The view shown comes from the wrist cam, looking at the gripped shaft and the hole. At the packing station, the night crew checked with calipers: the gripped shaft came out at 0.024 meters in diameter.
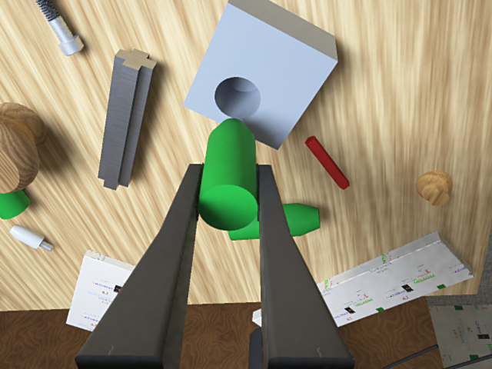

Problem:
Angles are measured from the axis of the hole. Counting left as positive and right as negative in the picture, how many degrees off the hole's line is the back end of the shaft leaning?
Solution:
-5°
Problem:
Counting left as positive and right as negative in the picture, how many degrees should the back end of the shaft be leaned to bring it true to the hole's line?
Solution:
5°
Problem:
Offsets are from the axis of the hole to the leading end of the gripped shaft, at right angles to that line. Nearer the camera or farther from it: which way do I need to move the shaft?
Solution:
Nearer the camera.
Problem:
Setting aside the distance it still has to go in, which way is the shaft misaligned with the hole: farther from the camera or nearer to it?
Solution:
Farther
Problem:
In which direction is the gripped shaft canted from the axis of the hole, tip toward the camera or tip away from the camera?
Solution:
away
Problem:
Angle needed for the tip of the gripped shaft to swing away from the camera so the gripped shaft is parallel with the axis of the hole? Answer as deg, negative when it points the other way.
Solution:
-6
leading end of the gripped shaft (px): (232, 130)
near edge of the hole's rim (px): (242, 77)
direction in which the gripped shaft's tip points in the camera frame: [0.00, -0.59, 0.81]
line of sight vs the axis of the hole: 30°
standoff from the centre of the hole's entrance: 10.2 mm
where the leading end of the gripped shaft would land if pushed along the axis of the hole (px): (235, 119)
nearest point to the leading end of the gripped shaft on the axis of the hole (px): (235, 108)
